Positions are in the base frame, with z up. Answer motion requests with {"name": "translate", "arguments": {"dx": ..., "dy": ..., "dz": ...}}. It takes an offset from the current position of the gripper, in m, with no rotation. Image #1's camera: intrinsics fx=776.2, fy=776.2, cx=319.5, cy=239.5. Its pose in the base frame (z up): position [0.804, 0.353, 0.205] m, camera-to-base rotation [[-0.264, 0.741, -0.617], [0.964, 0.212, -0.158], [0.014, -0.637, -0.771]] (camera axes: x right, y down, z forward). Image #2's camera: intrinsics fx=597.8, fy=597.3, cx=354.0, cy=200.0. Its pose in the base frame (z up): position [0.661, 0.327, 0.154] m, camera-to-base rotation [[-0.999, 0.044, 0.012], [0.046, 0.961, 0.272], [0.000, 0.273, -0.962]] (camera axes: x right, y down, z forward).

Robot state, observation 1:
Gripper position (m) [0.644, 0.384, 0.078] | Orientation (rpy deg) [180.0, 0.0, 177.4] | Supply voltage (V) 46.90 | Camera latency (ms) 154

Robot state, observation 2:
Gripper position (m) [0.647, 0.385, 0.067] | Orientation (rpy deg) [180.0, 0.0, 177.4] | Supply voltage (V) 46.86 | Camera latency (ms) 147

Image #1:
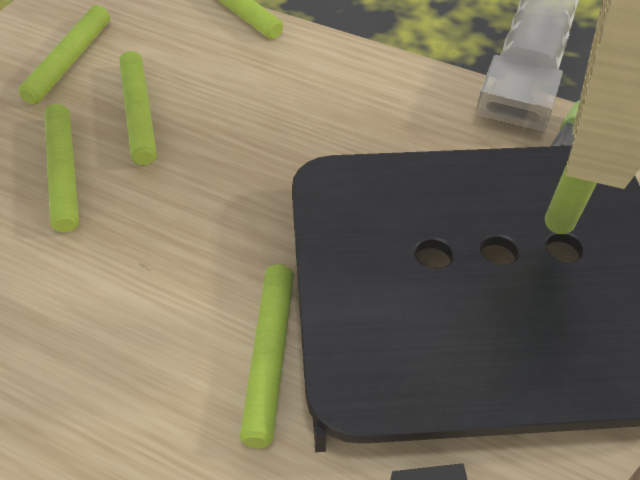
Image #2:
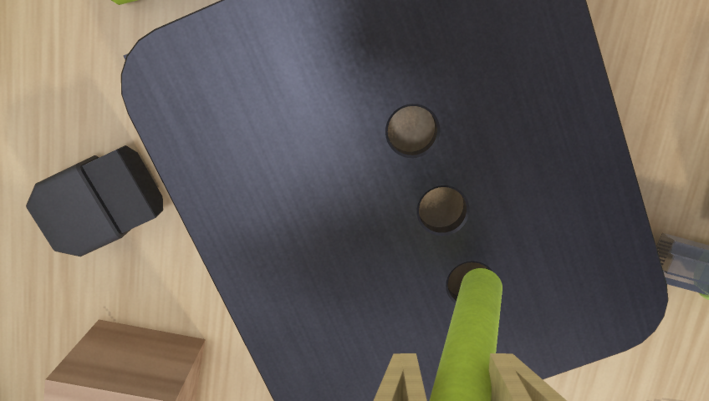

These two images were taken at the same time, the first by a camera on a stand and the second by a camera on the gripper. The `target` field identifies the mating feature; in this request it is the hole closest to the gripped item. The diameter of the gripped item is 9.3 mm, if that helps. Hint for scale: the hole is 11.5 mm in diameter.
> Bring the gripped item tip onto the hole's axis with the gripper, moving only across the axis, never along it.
{"name": "translate", "arguments": {"dx": 0.001, "dy": 0.004, "dz": 0.000}}

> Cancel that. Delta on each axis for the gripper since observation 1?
[0.003, 0.001, -0.011]

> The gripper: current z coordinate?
0.067
